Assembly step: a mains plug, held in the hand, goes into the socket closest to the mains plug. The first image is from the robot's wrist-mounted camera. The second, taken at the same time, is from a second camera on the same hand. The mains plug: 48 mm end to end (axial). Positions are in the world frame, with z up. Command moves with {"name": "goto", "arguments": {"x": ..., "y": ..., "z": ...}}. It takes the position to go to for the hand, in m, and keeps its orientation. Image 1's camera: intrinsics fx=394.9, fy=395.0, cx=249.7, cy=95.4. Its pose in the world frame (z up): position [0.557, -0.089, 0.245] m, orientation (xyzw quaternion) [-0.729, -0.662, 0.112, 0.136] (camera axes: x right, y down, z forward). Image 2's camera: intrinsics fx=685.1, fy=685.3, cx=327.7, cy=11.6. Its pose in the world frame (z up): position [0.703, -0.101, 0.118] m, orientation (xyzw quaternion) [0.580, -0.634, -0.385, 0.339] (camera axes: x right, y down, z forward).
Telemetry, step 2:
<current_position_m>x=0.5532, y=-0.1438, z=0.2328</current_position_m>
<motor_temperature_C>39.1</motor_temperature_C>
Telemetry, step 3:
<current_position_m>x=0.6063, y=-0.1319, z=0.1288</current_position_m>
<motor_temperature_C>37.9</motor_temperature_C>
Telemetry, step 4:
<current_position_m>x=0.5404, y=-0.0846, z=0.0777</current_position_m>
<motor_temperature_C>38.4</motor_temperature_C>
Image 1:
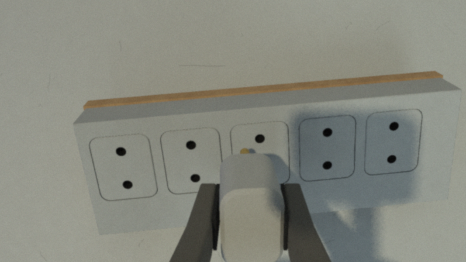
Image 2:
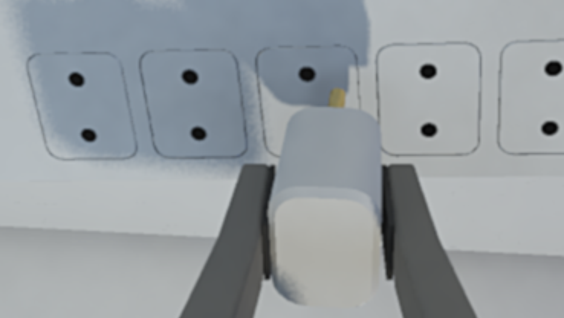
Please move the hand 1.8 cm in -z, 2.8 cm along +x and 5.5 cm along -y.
{"name": "goto", "arguments": {"x": 0.5684, "y": -0.1396, "z": 0.0597}}

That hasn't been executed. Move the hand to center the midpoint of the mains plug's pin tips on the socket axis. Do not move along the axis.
{"name": "goto", "arguments": {"x": 0.5402, "y": -0.0756, "z": 0.0779}}
